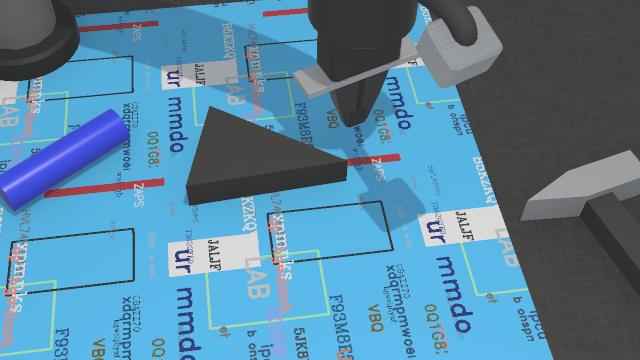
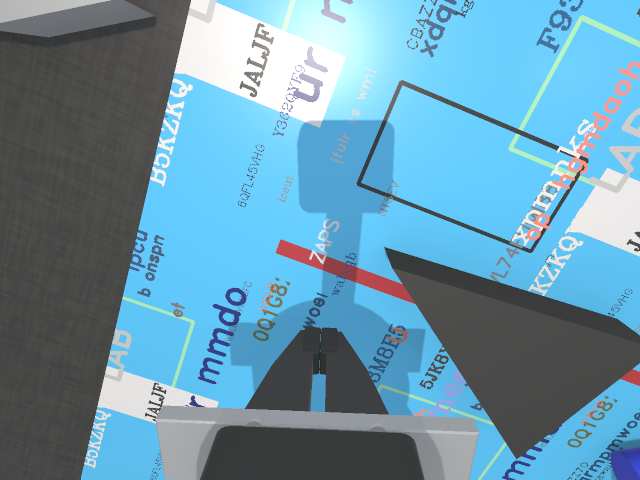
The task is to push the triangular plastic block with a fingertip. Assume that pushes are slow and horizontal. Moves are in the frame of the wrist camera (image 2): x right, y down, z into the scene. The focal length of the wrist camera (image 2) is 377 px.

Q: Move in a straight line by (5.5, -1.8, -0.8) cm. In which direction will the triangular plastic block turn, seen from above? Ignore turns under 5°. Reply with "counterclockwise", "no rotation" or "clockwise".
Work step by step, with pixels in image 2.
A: The push goes from (320, 337) to (453, 298).
In image 2, it goes mostly right.
The center of mass is at (511, 348). Projected to the push's height, it's at (516, 353).
The push's line passes above the center of mass.
Pushing right, above the center of mass, turns it clockwise.
Answer: clockwise

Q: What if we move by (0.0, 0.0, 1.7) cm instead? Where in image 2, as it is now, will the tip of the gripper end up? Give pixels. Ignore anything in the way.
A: (320, 328)

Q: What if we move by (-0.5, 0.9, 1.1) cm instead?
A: (310, 350)
